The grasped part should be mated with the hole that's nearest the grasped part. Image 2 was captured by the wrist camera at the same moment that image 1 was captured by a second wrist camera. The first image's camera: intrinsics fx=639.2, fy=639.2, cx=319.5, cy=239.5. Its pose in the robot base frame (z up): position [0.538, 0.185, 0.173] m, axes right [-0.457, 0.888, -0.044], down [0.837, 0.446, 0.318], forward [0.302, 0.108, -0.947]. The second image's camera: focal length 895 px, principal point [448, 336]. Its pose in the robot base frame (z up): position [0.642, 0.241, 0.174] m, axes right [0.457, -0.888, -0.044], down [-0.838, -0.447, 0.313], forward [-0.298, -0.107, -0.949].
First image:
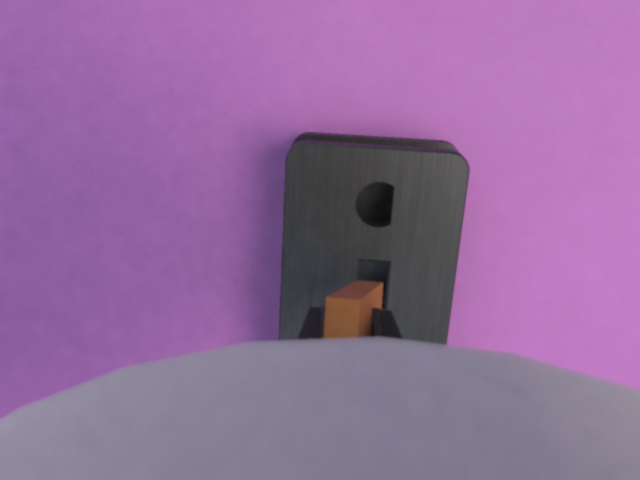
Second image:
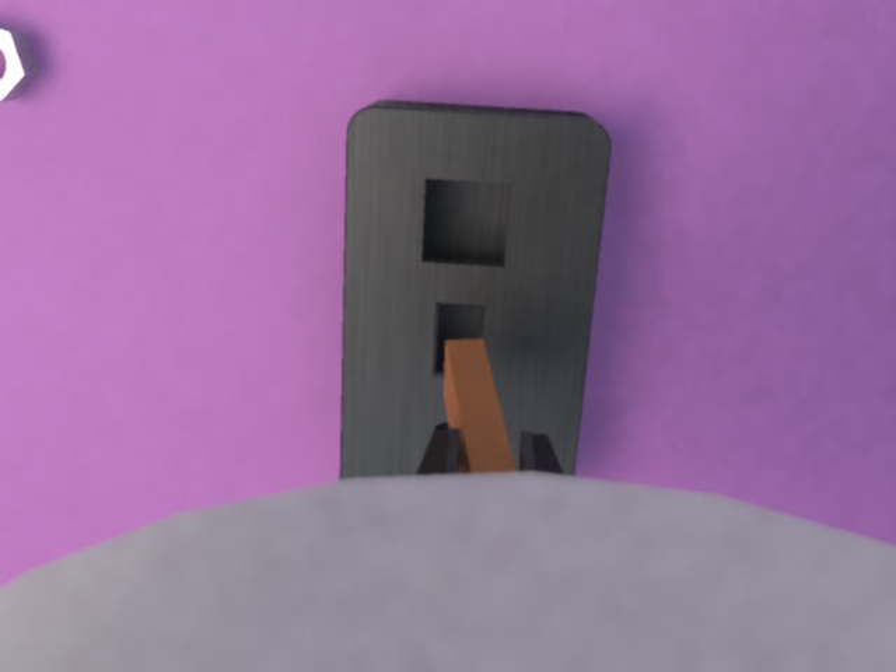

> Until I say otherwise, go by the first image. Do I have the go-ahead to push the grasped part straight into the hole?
No. Tilt the grasped part's rear end 7° to the right and 18° away from the viewer, pivoting on its tip. Move the grasped part 1.2 mm to the right. Then guide it straight in.
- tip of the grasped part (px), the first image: [368, 305]
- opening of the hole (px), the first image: [372, 285]
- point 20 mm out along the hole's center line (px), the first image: [375, 318]
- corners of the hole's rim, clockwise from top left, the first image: [359, 261], [389, 263], [384, 310], [355, 308]
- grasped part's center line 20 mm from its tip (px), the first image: [357, 315]
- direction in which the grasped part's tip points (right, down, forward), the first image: [0.20, -0.01, 0.98]
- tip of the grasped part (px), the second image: [462, 367]
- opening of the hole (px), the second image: [458, 341]
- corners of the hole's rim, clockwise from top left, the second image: [438, 305], [481, 308], [476, 376], [434, 374]
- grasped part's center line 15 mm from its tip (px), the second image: [475, 425]
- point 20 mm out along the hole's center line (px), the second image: [453, 380]
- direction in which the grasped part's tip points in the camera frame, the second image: [-0.12, -0.58, 0.81]
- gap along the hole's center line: 13.0 mm
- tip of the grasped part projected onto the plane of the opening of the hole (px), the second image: [464, 343]
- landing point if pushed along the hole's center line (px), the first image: [367, 284]
